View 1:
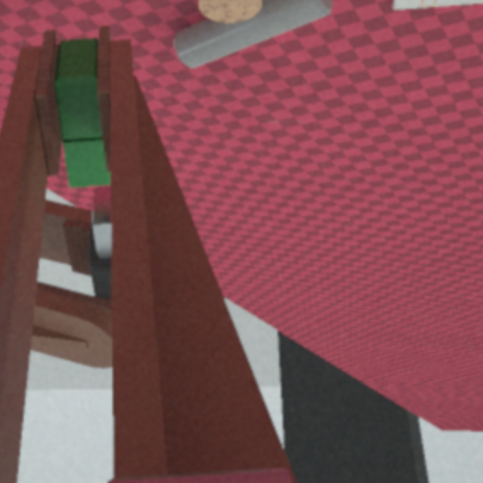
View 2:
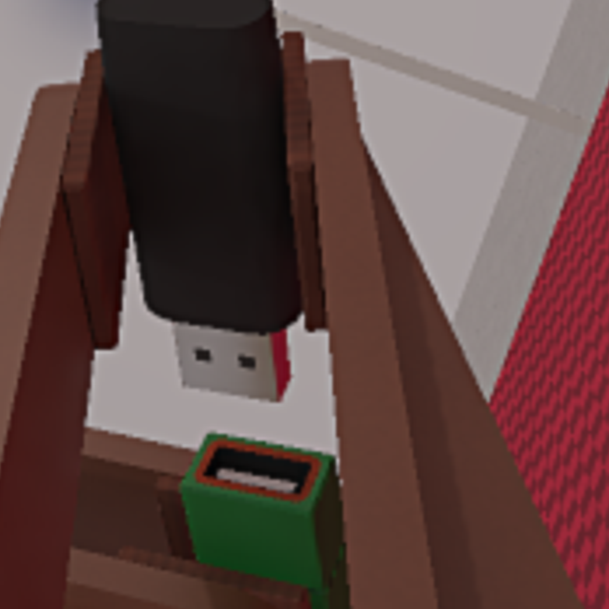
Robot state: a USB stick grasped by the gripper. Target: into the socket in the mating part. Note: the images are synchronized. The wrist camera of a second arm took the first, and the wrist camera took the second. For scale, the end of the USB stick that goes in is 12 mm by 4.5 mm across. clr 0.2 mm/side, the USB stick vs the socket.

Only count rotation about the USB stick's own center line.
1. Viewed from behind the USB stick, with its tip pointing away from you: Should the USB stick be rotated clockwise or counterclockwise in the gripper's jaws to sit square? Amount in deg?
19.8 degrees counterclockwise
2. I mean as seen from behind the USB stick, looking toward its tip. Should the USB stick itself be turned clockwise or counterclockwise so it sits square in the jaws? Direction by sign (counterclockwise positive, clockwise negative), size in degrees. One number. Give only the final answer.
19.8
